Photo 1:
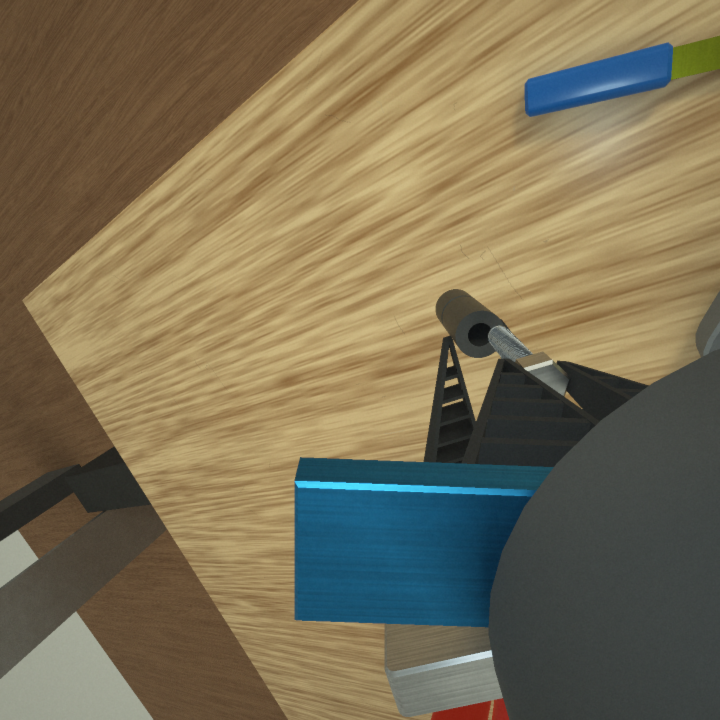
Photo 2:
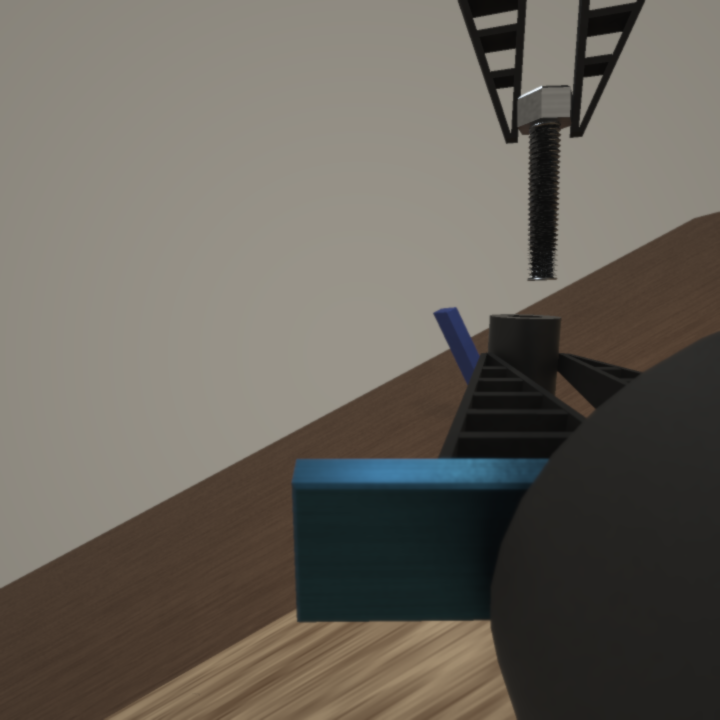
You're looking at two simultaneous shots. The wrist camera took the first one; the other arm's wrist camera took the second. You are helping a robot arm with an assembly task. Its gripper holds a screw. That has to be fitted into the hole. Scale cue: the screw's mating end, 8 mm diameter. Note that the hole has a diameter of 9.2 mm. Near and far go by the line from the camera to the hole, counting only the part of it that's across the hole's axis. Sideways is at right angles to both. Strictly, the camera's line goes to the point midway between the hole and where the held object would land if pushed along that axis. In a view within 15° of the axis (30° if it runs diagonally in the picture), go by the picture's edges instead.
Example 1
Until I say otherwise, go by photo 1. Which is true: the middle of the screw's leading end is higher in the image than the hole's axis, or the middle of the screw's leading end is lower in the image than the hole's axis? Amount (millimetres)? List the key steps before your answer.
Tip at (498, 335), hole at (480, 334)
Gap along the axis ≈ 9.8 mm
Pushed straight in, it lands at (491, 328)
Its miss has a component of 5.9 px toward the top of the picture
Scale that way ≈ 2.58 px/mm
Offset = 5.9 / 2.58 = 2.3 mm
Final answer: 2.3 mm higher
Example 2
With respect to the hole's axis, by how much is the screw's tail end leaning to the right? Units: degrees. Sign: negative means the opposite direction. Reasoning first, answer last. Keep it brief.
Tip at (498, 335)
30 mm back along its center line: (523, 363)
If it were straight, that would be at (529, 363)
The difference has a component of 5.2 px to the left
At about 3.44 px/mm, that's 5.2 / 3.44 = 1.5 mm
Its tail end leans asin(1.5 / 30) = 3° that way, so its tip points to the right
Final answer: -3
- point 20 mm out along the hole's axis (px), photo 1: (495, 350)
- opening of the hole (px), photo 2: (524, 316)
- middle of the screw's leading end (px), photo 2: (542, 280)
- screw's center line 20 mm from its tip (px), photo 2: (543, 204)
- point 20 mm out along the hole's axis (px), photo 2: (529, 241)
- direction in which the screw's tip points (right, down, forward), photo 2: [0.04, 0.99, 0.14]
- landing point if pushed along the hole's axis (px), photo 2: (539, 316)
